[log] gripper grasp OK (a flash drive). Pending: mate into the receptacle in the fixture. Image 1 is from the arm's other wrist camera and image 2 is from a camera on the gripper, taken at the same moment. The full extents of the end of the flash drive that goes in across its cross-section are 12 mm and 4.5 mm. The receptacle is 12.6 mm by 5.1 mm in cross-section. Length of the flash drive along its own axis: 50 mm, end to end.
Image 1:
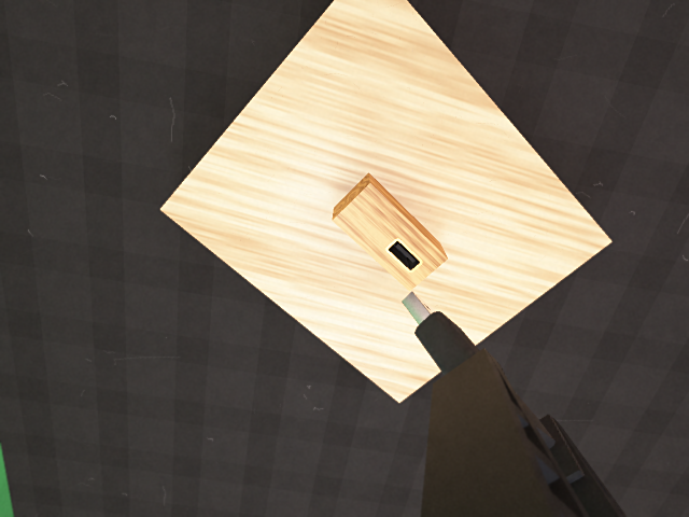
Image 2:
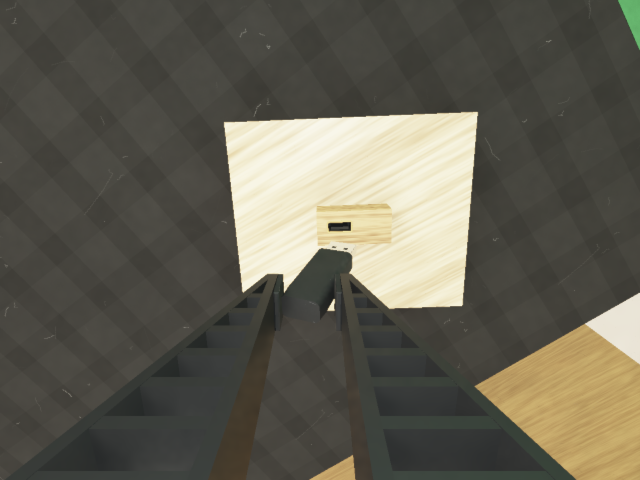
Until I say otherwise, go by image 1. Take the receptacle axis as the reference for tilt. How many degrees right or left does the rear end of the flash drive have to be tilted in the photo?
17° left.
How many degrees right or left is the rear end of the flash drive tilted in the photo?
17° right.
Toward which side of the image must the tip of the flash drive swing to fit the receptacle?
Right
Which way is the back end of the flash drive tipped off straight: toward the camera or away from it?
The back end is tipped away from the camera.
